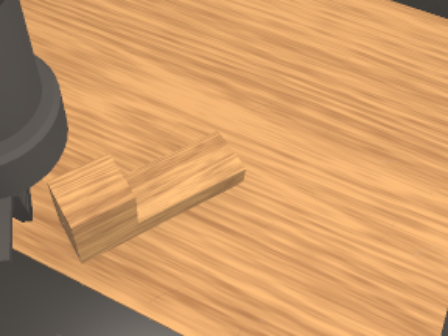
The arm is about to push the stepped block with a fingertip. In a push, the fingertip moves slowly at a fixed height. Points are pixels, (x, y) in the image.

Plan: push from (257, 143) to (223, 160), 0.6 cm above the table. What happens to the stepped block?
It slides along with almost no turn.
